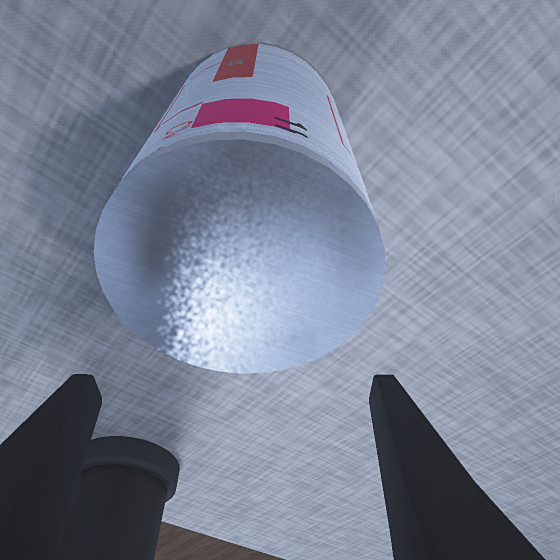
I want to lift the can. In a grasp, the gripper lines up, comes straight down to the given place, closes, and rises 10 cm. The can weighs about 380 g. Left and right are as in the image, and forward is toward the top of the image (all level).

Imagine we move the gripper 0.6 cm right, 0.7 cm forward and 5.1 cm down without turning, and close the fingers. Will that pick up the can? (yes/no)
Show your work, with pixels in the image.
Open fingertips: (164, 244) and (366, 244)
Their height above the table: 8.2 cm
Way in: a finger hits the can at (133, 311).
Answer: no

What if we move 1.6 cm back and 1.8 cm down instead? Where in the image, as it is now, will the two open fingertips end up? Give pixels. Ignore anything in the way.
(132, 371) and (353, 371)

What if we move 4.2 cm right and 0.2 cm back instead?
(276, 390) and (546, 390)
